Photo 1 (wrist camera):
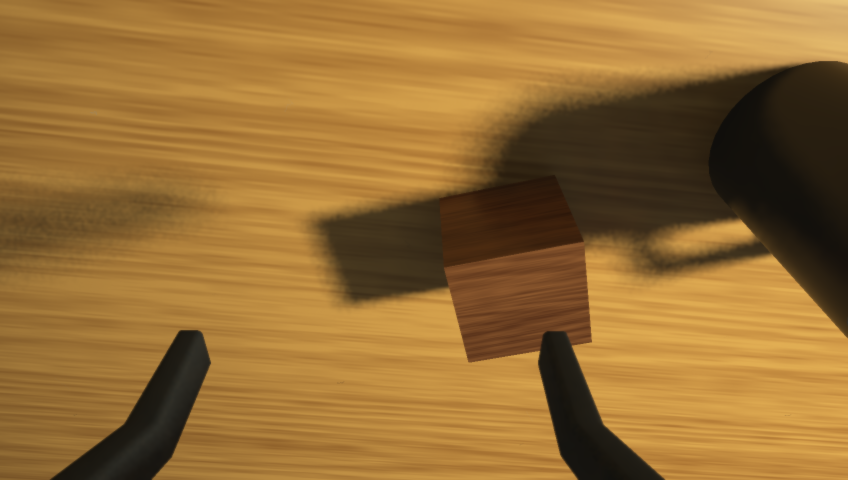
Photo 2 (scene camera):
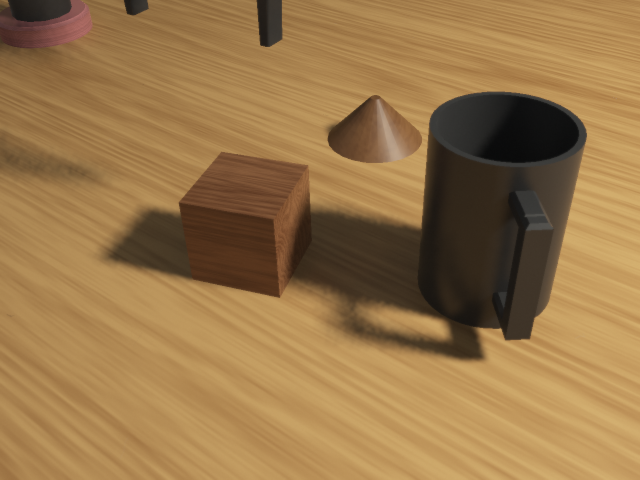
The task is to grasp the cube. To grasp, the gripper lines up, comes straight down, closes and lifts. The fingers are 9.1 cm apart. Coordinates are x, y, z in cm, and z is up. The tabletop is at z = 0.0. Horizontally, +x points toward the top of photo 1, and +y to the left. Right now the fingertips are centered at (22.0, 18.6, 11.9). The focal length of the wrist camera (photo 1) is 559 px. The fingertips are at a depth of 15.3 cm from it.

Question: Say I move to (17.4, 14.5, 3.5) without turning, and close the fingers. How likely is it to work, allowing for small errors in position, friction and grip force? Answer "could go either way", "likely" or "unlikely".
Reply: likely
